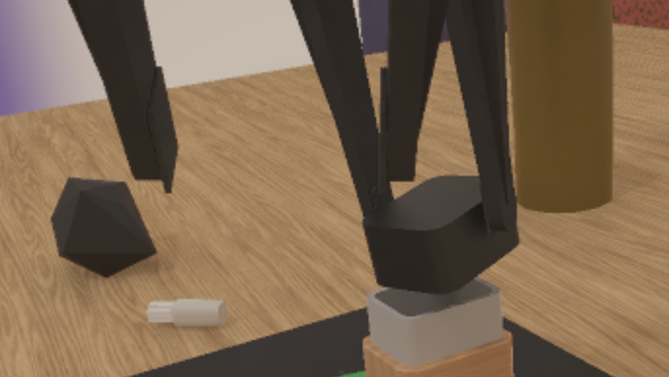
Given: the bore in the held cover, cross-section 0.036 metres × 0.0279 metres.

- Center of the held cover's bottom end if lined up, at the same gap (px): (430,262)
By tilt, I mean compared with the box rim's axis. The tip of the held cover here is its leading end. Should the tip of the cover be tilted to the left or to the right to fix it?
The tip should be tilted to the left.
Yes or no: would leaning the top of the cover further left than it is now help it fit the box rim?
no
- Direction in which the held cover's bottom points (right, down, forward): [0.23, 0.85, 0.47]
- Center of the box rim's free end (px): (432,292)
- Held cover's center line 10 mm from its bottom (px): (442,231)
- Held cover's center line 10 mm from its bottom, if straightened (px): (446,230)
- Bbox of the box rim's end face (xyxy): [361, 267, 506, 322]
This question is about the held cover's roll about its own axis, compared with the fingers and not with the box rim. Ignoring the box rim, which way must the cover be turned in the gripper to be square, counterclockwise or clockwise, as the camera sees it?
It must be turned counterclockwise in the gripper.
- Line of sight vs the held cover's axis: 68°
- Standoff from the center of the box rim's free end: 9.8 mm
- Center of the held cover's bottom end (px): (448,262)
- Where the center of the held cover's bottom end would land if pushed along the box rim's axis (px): (450,292)
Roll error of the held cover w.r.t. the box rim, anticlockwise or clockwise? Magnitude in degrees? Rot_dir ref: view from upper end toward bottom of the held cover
21° anticlockwise
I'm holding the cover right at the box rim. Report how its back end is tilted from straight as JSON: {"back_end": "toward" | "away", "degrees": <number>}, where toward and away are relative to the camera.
{"back_end": "toward", "degrees": 2}
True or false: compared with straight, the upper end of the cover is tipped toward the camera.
True
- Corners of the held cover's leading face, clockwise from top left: (368,285), (447,232), (527,239), (450,297)
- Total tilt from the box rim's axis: 8°
